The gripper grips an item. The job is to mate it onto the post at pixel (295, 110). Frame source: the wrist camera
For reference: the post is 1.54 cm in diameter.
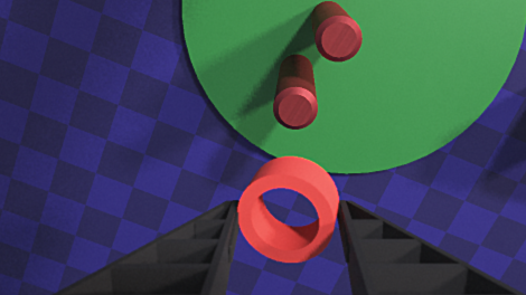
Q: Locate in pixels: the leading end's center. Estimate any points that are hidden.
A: [293, 197]
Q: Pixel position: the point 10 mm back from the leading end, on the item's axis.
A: [285, 216]
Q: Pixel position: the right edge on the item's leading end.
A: [338, 203]
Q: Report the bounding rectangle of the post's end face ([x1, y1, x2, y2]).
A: [278, 94, 312, 126]
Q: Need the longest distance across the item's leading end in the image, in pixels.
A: 91
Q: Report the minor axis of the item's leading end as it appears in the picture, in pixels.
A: 79
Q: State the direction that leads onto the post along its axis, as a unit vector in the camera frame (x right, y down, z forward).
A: [0.02, -0.27, 0.96]
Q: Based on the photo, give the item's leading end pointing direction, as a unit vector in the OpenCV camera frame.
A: [0.21, -0.25, 0.95]
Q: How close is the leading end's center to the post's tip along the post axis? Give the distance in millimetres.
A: 32 mm
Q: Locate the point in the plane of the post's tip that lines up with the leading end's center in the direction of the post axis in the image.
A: [294, 151]
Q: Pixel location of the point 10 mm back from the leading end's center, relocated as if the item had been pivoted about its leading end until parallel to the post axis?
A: [293, 217]
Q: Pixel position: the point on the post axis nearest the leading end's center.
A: [294, 148]
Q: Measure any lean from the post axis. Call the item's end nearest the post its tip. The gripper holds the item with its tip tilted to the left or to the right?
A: The tip is tilted to the right.
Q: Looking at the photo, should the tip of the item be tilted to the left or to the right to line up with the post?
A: To the left.
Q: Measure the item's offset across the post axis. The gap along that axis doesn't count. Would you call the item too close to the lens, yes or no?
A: No
